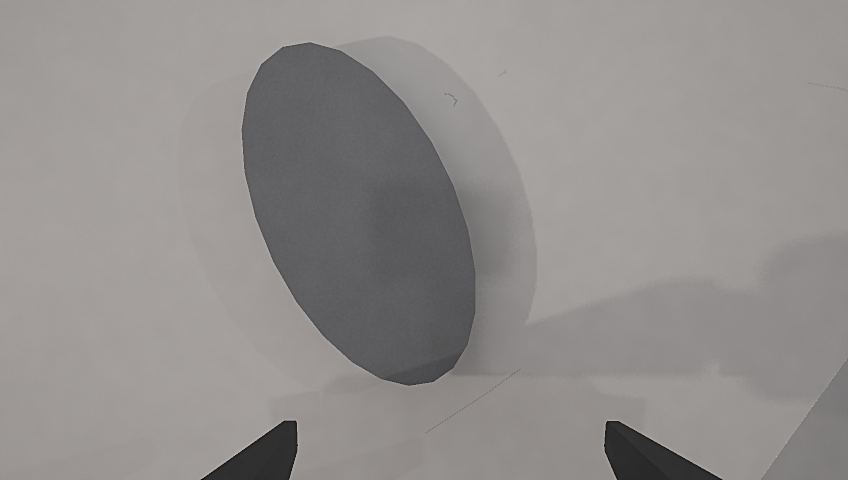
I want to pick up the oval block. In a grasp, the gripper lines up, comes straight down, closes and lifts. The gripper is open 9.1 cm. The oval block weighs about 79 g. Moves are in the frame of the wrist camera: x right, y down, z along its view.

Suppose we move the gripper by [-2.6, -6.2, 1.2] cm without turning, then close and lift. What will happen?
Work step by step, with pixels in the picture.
Open fingertips: [223, 225] and [509, 227]
Their height above the table: 1.2 cm
Way in: clear.
The fingers overlap it by 0.4 cm from their tips.
Width at the pads: 6.6 cm
Once gripped, the pads press on it about 10° from head-on.
Weight: about 79 g
Center of mass: [364, 220], 0.3 cm horizontally from the middle of where it's gripped
The pads can hold that.
Answer: It's held firmly, and lifts cleanly.

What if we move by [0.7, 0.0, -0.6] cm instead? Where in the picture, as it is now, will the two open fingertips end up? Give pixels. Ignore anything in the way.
[317, 441] and [635, 441]

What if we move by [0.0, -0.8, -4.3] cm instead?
[251, 468] and [670, 468]

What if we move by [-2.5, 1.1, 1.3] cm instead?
[229, 454] and [514, 454]

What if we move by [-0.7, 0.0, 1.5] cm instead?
[284, 418] and [566, 418]
